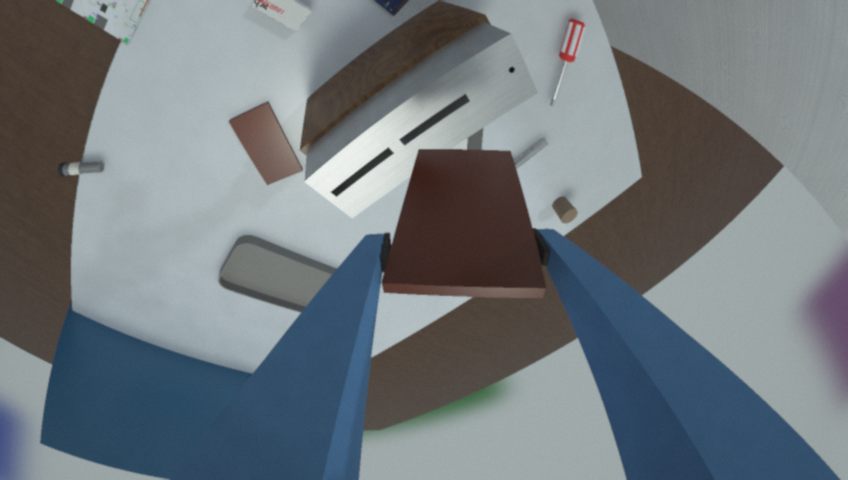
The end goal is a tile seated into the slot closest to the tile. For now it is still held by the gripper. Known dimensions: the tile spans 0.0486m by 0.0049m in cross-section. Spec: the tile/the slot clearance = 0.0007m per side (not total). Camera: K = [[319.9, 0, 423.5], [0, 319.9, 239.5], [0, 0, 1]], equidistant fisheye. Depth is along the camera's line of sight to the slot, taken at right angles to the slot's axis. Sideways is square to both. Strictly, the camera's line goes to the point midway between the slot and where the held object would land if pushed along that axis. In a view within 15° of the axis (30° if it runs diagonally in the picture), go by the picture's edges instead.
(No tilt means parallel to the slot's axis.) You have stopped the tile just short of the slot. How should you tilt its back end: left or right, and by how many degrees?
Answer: Right, 13°
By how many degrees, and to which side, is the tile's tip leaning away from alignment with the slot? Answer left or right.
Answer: 13 degrees, right
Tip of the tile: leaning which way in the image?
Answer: Right
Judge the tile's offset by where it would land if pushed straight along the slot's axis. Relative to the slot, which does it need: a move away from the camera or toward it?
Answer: toward
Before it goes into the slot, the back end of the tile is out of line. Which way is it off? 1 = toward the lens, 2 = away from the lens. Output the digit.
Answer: 1
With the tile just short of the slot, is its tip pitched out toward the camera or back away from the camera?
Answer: Back away from the camera
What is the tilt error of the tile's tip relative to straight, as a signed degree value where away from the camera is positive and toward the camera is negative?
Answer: +17°
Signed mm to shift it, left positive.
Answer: 4 mm
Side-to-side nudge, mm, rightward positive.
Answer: -4 mm
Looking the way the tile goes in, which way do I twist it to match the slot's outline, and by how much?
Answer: Counterclockwise, 30°
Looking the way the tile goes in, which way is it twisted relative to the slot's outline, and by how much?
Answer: Clockwise, 30°
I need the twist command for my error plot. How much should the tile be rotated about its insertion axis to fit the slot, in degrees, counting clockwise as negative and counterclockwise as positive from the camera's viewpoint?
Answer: 30°
